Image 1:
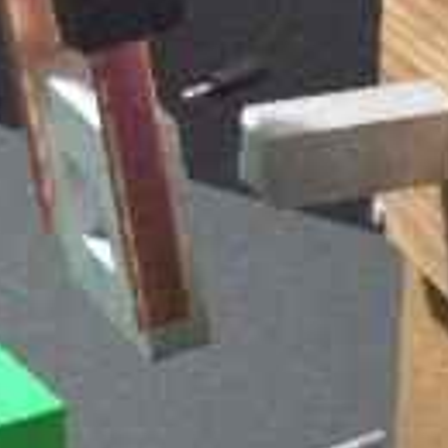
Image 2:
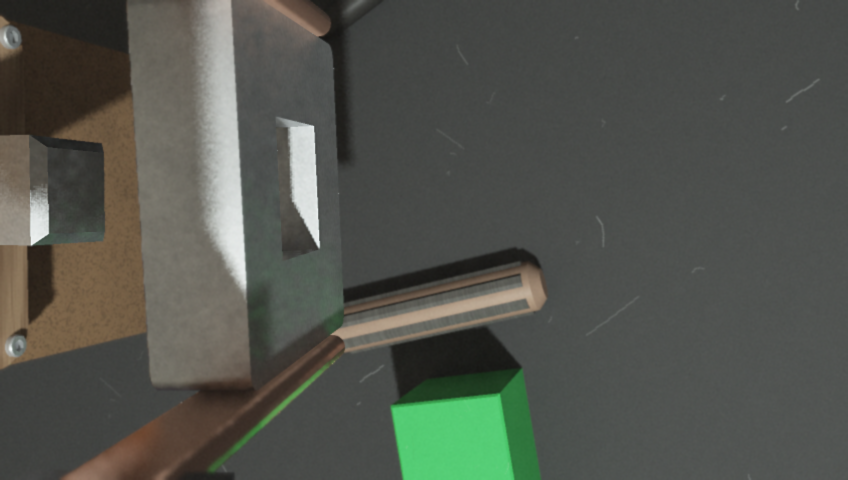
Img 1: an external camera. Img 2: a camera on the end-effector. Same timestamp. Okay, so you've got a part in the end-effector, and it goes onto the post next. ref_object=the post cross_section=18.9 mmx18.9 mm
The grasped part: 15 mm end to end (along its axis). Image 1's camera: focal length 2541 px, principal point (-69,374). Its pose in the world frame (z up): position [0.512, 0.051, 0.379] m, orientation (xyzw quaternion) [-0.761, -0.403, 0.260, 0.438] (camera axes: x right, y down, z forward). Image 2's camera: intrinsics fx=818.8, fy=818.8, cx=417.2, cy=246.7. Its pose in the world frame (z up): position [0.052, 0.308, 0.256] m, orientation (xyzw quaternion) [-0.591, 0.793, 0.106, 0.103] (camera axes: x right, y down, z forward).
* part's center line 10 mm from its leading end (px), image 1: (109,203)
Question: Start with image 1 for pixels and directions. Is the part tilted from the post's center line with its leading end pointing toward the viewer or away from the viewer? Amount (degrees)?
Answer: 2° toward
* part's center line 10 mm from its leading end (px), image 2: (269,189)
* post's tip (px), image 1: (252,159)
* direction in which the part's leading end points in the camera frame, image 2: [-0.99, 0.03, 0.14]
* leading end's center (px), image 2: (215,191)
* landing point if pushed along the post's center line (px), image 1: (251,174)
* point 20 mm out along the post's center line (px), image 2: (173,191)
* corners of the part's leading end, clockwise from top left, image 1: (84,40), (176,119), (214,346), (123,252)
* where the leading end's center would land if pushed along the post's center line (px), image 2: (91,191)
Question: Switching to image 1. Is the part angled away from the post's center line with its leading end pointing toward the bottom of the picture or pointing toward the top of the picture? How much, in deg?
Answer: 9° up
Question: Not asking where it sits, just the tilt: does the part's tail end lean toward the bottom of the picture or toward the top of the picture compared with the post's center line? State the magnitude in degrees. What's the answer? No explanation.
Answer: 9° down
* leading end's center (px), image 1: (148,190)
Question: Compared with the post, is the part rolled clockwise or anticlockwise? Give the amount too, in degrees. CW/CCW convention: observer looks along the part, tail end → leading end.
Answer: 2° anticlockwise
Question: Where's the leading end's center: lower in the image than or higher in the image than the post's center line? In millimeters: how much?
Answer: 3.4 mm lower
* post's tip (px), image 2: (77,191)
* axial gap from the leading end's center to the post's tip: 26.0 mm
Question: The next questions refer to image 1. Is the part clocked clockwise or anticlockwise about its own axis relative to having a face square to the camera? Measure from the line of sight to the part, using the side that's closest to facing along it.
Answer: clockwise
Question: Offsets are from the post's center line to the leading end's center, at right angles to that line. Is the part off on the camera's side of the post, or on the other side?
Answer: the other side
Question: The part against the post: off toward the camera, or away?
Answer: away
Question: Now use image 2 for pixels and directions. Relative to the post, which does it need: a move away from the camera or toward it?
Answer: toward
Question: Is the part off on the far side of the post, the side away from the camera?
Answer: Yes
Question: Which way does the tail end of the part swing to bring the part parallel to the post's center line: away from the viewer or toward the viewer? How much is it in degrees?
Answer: 9° toward
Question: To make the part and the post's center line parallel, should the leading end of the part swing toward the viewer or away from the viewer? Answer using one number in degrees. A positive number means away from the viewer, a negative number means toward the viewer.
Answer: 9
